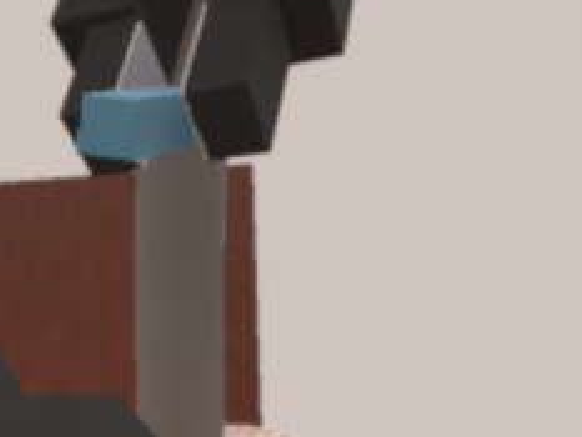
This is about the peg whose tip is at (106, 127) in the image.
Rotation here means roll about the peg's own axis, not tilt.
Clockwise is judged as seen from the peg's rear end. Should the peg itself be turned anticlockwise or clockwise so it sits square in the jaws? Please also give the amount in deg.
15° clockwise
